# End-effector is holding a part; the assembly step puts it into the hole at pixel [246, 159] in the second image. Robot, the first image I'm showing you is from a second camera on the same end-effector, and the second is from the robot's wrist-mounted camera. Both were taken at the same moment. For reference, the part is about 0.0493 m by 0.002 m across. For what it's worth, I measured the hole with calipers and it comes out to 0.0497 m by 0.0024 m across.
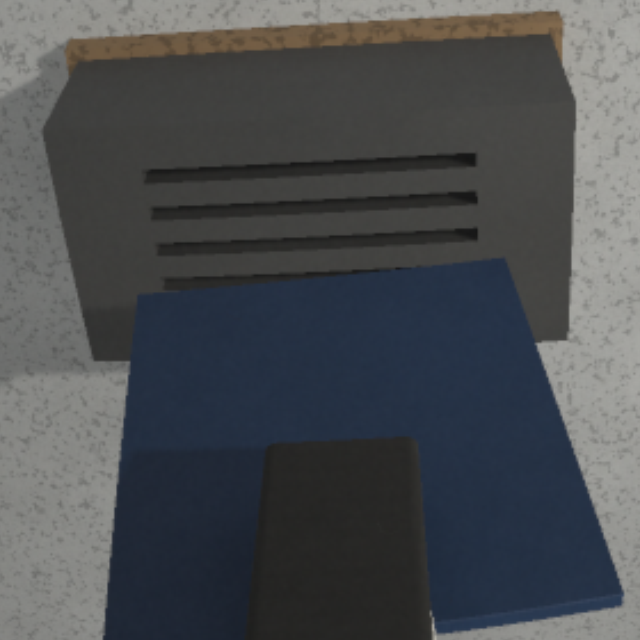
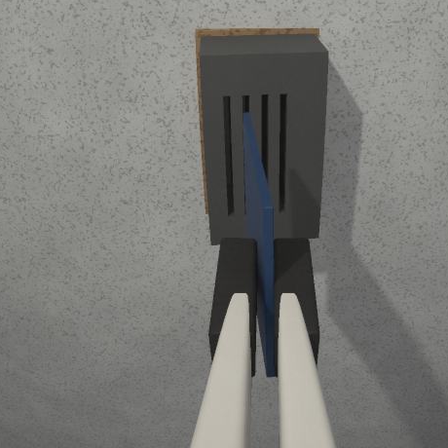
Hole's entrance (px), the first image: (311, 206)
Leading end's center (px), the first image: (322, 282)
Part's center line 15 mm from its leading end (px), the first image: (330, 352)
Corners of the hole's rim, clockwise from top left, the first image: (147, 207), (477, 190), (477, 204), (150, 220)
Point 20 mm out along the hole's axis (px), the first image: (305, 284)
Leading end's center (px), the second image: (247, 185)
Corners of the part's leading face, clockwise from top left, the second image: (242, 113), (249, 112), (252, 248), (247, 248)
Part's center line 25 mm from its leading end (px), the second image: (255, 225)
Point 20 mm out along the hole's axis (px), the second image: (251, 188)
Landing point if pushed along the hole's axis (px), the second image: (243, 153)
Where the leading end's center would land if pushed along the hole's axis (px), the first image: (326, 199)
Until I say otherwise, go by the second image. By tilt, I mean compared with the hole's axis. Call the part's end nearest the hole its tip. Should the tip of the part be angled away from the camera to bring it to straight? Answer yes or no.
no
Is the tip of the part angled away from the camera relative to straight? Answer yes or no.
yes
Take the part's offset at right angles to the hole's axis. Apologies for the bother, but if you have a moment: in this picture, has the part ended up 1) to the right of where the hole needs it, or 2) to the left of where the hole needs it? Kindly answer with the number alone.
2
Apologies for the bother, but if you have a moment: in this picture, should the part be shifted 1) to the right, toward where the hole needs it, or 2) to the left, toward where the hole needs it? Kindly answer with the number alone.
1
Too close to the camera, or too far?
Too close.
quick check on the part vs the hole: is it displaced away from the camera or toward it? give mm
toward the camera, 2 mm
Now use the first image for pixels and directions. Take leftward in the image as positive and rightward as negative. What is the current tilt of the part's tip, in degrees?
5°
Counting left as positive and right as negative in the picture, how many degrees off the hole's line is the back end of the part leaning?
-5°
